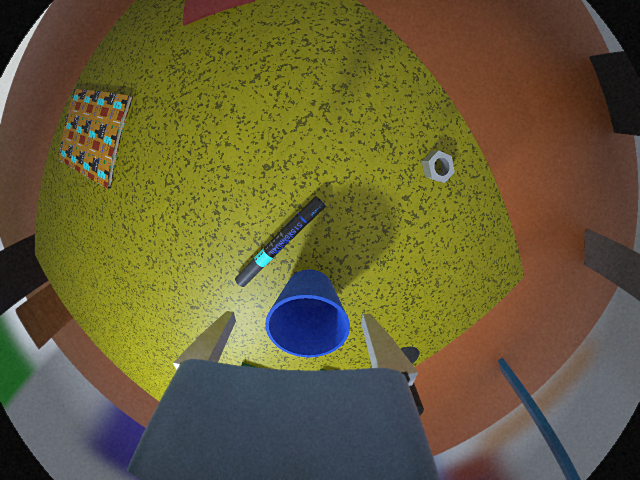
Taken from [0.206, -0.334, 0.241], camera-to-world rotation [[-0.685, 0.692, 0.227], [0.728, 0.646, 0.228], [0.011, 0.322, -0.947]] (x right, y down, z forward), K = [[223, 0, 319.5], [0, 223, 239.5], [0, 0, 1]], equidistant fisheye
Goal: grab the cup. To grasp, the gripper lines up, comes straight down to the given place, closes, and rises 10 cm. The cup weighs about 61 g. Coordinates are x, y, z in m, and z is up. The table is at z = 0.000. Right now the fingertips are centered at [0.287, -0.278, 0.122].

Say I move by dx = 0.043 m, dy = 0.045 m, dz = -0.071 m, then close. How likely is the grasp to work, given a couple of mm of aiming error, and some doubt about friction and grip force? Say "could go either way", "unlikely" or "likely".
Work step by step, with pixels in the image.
Open fingertips: [267, 321] and [348, 322]
Their height above the table: 0.051 m
Way in: clear.
The fingers overlap it by 0.025 m from their tips.
Width at the pads: 0.081 m
Once gripped, the pads press on it about 10° from head-on.
Weight: about 61 g
Center of mass: [308, 305], 0.012 m horizontally from the middle of where it's gripped
The pads can hold that.
Answer: likely
